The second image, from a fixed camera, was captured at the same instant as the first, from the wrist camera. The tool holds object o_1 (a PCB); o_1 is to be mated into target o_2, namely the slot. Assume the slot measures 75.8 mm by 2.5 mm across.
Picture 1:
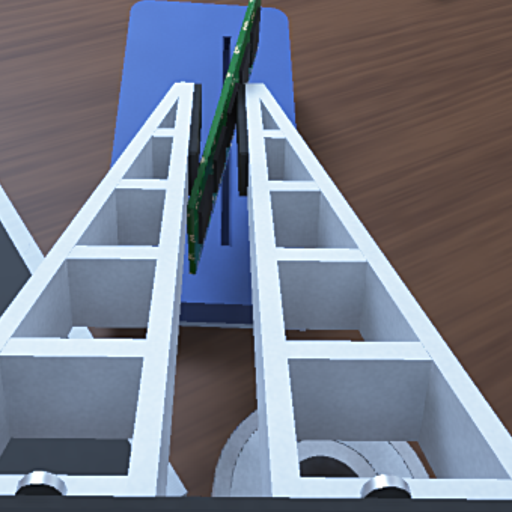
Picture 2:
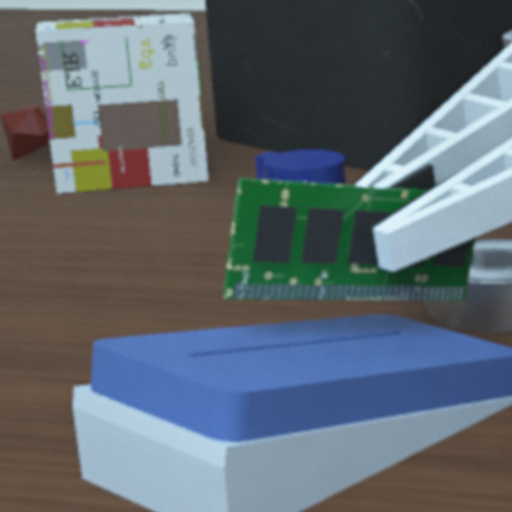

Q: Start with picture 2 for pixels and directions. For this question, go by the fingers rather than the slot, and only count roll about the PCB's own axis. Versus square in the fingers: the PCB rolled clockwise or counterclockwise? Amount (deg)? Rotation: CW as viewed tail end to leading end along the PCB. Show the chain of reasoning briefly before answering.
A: Across its leading end, its midline runs from (229, 298) to (458, 300)
Square in the fingers, that would run from (248, 307) to (439, 292)
So it's rolled about 13° clockwise
So: 13° clockwise

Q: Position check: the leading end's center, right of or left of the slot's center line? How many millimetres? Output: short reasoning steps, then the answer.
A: Leading end at (350, 299), slot at (304, 342)
Gap along the axis ≈ 10.6 mm
Pushed straight in, it lands at (346, 338)
Its miss has a component of 41.6 px right
Scale that way ≈ 3.86 px/mm
Offset = 41.6 / 3.86 = 10.8 mm
So: 10.8 mm right

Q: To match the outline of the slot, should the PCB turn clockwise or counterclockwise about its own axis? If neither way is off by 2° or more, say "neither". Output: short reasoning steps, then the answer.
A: Across its leading end, its midline runs from (229, 298) to (458, 300)
Matched to the slot, that would run from (248, 307) to (439, 292)
So it's rolled about 13° clockwise
So: counterclockwise

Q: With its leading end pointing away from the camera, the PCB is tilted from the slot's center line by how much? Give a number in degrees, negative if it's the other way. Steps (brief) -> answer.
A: If it were straight, the PCB would be seen about 80° from end-on
It's seen about 77° from end-on
Its tail end leans 80 - 77 = 3° towards the camera, so its leading end points away from the camera
So: 3

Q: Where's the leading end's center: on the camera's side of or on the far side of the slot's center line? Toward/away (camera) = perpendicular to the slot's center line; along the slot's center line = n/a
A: far side

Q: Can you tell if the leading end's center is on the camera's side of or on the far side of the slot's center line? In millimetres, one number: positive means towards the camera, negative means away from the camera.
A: -10.3

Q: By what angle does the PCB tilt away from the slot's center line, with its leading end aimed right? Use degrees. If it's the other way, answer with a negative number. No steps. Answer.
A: -3

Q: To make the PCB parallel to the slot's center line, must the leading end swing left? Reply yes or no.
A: no

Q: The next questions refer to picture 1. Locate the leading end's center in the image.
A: (227, 149)

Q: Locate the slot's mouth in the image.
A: (226, 129)

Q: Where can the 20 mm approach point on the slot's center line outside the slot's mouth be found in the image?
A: (232, 84)

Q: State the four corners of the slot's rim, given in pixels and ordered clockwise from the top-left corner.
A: (223, 38), (230, 38), (230, 243), (221, 242)

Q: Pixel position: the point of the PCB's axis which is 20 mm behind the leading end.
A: (228, 102)

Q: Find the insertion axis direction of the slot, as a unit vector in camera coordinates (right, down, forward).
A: [-0.08, 0.66, 0.75]

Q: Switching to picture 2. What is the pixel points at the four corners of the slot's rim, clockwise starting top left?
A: (188, 353), (397, 331), (404, 333), (195, 355)

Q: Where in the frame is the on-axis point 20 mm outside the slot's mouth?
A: (311, 265)

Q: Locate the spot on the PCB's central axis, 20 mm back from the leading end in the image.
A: (362, 225)

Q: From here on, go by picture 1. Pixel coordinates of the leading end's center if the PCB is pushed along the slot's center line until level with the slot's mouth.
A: (224, 171)

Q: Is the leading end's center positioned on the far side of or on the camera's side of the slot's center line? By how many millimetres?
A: 14.9 mm to the camera's side

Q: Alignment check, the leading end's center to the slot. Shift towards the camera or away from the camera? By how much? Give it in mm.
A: 14.9 mm away
